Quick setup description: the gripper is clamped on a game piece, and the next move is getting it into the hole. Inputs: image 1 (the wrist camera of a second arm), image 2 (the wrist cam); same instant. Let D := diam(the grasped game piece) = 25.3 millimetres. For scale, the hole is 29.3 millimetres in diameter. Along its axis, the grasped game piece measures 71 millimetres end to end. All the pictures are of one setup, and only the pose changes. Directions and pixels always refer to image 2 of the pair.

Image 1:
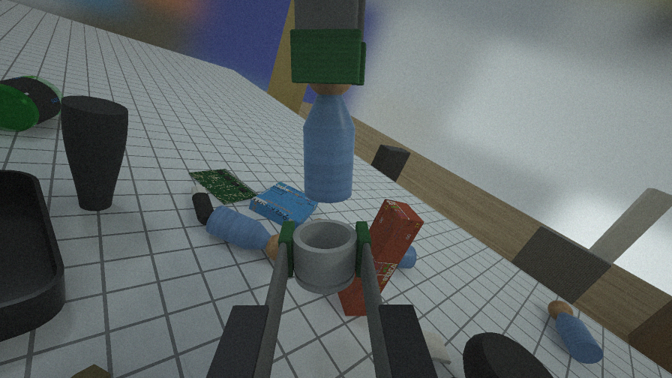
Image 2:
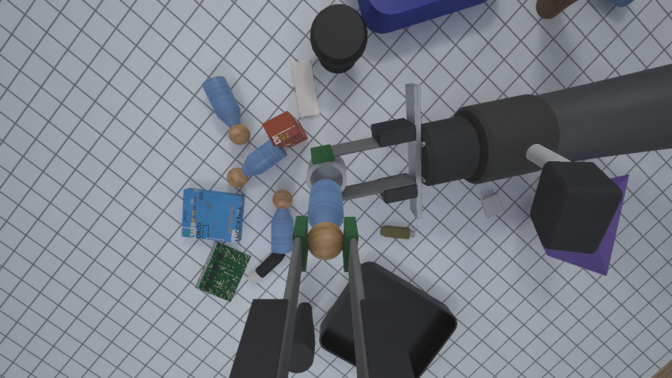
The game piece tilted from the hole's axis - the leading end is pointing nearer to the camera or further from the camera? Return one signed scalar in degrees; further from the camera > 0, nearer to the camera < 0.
0

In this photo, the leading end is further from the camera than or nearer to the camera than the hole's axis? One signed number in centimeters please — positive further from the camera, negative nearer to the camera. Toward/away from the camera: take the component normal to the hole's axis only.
-0.1

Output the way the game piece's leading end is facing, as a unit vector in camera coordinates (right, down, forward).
[-0.03, -0.47, 0.88]

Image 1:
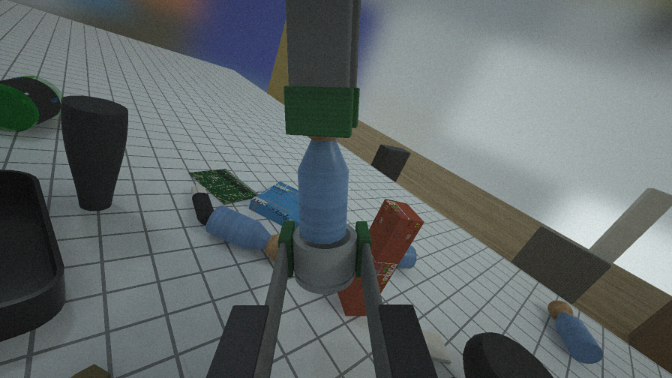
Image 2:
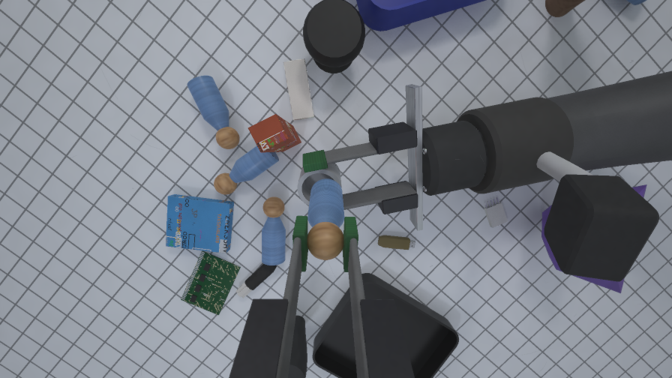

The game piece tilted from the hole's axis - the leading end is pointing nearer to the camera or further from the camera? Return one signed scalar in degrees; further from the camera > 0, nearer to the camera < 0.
0

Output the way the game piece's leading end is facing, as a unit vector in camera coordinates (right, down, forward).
[-0.02, -0.47, 0.88]
